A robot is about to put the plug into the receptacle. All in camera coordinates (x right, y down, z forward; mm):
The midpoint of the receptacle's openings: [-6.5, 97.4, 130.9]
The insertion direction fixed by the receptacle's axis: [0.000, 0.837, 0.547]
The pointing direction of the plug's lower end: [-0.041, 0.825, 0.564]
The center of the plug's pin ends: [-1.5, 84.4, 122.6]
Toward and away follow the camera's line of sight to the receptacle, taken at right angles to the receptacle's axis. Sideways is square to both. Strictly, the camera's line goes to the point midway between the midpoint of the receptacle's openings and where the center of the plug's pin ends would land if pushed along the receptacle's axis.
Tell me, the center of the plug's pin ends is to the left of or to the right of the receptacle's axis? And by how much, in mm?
right, 5 mm
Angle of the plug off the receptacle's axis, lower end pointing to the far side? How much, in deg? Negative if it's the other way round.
1
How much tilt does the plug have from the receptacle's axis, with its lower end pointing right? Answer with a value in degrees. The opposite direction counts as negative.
-2
